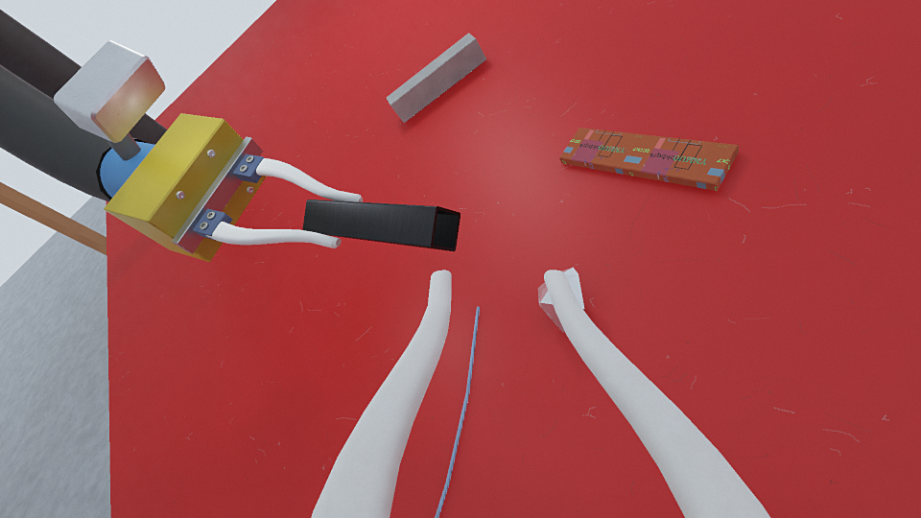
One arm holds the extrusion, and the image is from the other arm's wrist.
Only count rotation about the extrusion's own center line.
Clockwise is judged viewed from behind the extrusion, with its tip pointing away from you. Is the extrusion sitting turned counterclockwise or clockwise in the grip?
clockwise
